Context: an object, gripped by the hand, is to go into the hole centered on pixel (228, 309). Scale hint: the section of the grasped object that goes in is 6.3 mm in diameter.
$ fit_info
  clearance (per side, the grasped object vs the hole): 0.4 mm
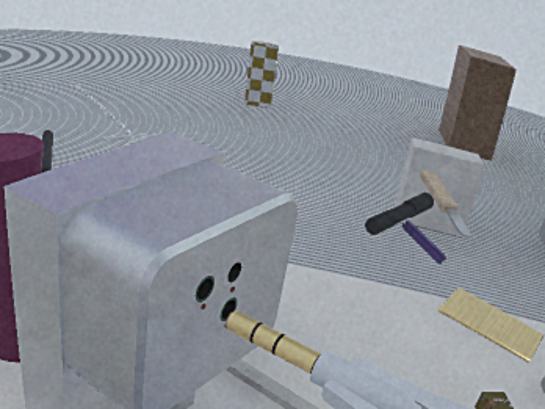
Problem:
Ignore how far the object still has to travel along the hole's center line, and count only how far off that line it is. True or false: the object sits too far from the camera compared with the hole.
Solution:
False
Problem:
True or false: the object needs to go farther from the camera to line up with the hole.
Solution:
True
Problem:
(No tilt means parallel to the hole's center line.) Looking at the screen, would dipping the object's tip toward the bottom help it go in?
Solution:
No
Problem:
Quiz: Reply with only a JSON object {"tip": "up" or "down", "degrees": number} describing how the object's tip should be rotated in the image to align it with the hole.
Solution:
{"tip": "up", "degrees": 3}
